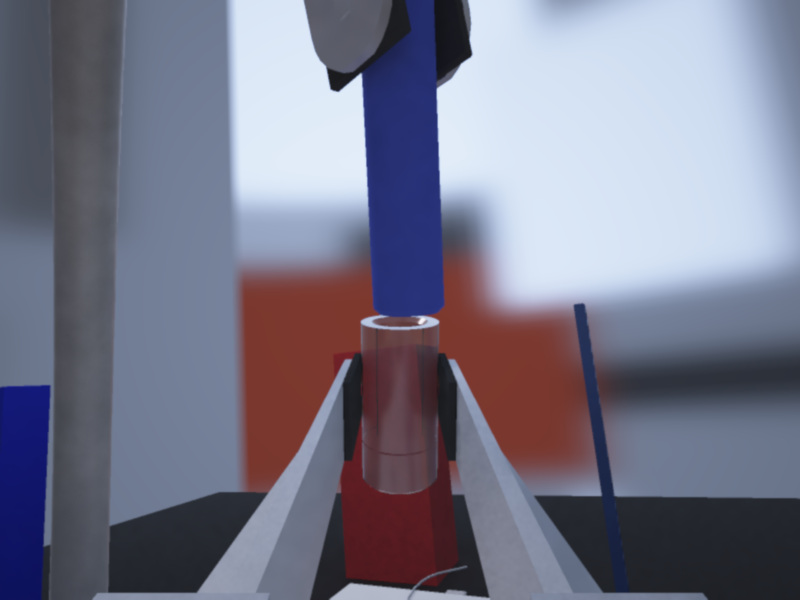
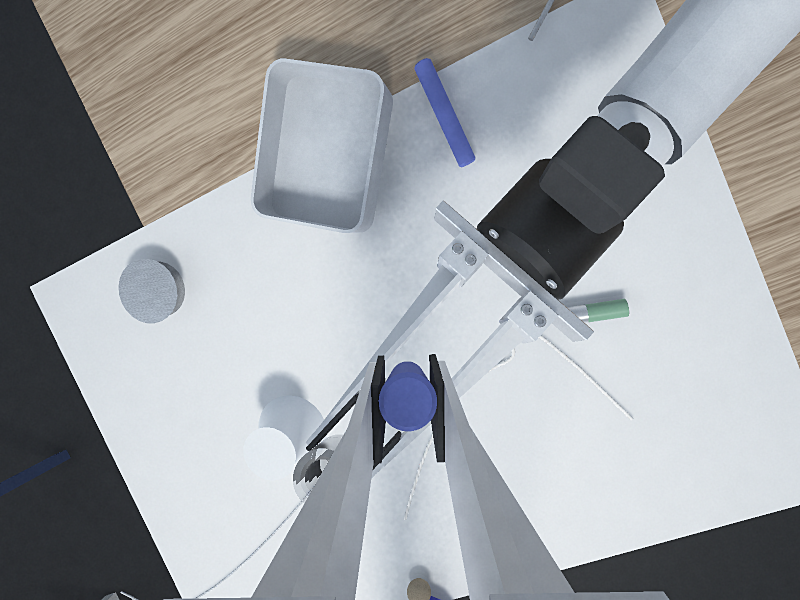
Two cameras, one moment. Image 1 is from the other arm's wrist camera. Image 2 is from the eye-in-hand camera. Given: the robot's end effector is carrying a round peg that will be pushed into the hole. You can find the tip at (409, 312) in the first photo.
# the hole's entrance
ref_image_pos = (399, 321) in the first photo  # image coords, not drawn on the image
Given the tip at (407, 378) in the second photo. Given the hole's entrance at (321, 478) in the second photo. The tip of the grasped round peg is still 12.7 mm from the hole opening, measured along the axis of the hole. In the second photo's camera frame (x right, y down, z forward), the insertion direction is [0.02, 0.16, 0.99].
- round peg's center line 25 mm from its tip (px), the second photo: (407, 383)
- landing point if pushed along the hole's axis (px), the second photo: (407, 378)
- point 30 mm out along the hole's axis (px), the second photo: (307, 495)
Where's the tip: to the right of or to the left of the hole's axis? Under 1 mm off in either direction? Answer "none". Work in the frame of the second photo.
right
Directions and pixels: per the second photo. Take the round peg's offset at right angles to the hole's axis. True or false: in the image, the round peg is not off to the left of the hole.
True
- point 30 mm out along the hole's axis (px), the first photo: (399, 226)
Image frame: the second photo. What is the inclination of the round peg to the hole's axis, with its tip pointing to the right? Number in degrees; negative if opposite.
0
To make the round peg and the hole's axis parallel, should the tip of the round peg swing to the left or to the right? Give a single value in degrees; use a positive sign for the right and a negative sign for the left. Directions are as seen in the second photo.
0
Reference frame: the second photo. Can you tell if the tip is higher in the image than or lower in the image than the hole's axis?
higher
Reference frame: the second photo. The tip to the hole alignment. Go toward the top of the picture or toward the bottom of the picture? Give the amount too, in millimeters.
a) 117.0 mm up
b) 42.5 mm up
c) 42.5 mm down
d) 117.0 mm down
c
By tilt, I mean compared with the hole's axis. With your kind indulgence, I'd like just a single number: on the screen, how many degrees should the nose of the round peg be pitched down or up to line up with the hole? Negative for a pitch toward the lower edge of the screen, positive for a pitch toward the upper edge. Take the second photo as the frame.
-4°
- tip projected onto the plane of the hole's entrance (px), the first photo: (408, 373)
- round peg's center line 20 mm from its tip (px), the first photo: (404, 211)
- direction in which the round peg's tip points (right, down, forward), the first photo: [0.04, 0.99, 0.10]
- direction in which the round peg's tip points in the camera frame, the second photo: [0.01, 0.09, 1.00]
